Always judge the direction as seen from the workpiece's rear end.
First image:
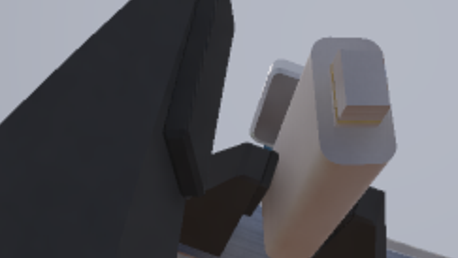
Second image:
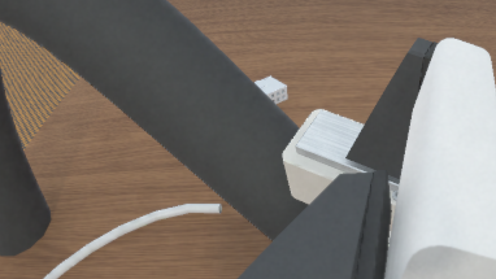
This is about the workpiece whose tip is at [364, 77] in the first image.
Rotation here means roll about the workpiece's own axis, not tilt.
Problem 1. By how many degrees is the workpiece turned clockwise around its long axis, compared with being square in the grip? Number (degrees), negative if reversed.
20.7
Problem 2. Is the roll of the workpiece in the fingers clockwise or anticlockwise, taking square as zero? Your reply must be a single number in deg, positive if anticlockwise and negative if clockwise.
-20.7
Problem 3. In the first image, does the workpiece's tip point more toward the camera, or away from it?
toward
